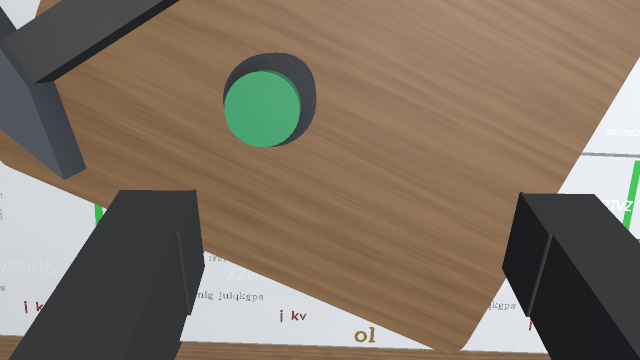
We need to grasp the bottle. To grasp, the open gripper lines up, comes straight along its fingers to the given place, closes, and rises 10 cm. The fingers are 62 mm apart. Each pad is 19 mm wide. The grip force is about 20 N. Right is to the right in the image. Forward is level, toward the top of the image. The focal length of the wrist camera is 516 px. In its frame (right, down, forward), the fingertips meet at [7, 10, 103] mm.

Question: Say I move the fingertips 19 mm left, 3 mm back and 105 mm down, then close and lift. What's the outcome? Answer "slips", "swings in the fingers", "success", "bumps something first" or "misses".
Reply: slips

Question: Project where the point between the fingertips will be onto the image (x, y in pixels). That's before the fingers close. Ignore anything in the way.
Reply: [286, 150]

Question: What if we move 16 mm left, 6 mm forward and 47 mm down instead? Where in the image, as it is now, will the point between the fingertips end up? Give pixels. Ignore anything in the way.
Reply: [286, 156]
